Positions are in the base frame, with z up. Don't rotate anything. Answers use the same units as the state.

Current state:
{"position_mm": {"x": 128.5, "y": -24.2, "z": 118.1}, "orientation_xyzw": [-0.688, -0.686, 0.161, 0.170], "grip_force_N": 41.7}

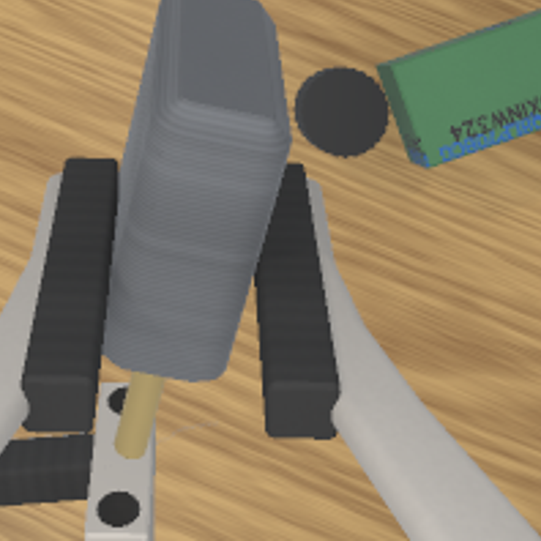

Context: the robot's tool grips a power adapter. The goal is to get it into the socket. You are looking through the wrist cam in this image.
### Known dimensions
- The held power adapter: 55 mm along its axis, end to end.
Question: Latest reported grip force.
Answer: 41.7 N
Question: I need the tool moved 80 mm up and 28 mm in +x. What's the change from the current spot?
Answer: {"x": 28.0, "y": 0.0, "z": 80.0}
